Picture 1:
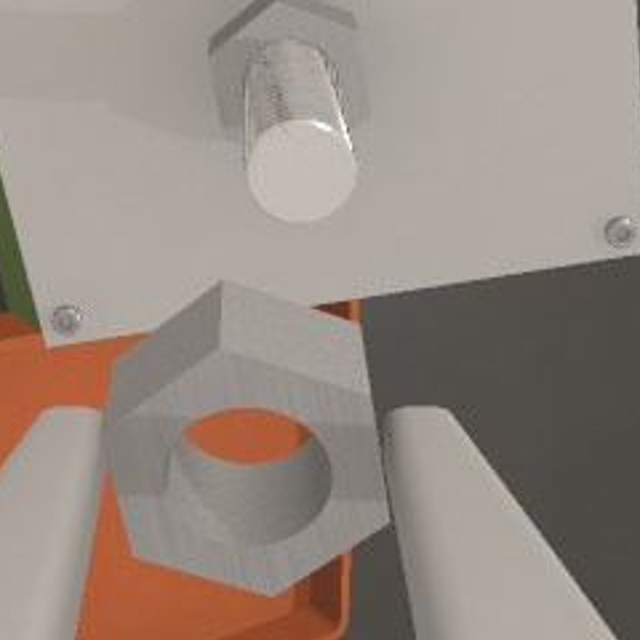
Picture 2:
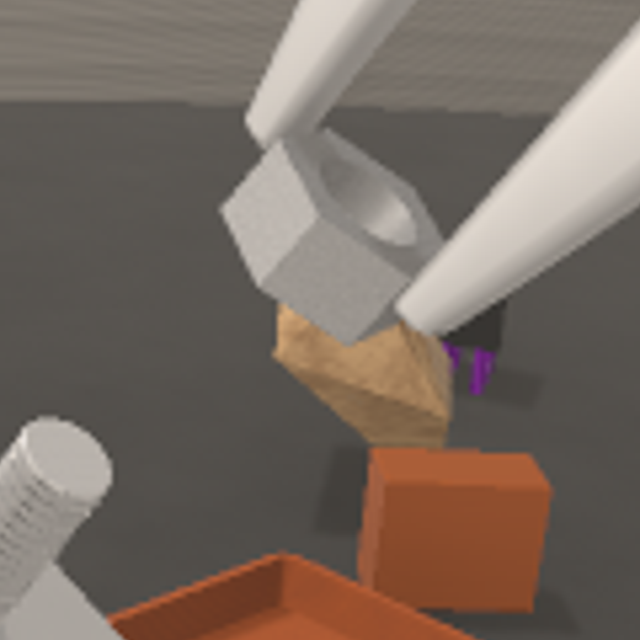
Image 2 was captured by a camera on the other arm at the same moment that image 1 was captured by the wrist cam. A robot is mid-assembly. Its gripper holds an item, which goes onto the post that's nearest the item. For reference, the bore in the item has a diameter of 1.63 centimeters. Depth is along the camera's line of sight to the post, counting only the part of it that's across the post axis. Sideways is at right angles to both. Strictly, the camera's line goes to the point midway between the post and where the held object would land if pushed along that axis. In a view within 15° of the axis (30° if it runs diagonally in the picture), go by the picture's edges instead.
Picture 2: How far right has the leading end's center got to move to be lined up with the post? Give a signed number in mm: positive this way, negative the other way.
-10.2

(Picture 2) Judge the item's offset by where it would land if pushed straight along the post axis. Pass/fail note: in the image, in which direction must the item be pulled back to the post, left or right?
Left

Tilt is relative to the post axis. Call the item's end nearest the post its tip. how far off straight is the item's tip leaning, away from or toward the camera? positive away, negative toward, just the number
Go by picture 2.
-3°

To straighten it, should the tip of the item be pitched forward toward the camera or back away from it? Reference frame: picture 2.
The tip should be pitched back away from the camera.

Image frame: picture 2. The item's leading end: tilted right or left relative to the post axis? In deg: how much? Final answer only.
left, 2 deg
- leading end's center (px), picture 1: [248, 400]
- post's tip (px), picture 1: [300, 174]
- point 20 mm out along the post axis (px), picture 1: [307, 229]
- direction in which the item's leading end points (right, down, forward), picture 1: [0.01, -0.44, 0.90]
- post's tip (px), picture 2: [68, 455]
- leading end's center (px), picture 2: [308, 269]
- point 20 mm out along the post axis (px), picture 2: [136, 366]
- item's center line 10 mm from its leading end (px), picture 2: [352, 219]
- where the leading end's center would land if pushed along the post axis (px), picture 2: [133, 483]
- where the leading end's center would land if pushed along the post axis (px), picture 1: [247, 231]
